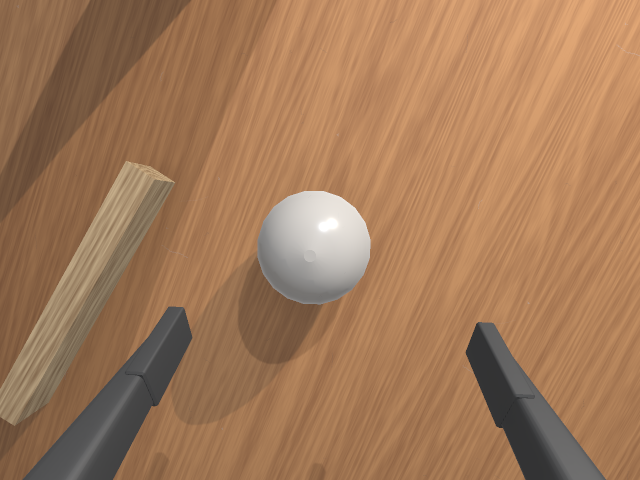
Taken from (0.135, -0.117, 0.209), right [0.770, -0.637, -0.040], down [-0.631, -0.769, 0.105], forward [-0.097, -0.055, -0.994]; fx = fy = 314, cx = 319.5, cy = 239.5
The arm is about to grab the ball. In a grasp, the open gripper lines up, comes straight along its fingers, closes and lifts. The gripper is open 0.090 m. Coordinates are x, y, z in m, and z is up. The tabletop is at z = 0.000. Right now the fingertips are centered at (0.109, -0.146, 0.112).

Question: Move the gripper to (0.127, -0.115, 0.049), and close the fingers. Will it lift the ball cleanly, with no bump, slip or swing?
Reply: No

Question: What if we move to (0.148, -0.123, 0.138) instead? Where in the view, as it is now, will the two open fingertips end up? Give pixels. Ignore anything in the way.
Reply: (194, 183) and (602, 198)

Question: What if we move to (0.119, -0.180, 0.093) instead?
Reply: (288, 355) and (524, 368)
